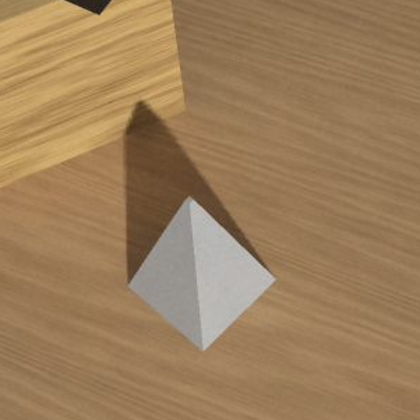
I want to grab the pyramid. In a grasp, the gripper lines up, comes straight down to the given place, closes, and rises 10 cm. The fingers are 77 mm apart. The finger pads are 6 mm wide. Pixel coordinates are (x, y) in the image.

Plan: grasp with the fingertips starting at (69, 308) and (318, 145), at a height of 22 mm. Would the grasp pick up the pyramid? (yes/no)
yes
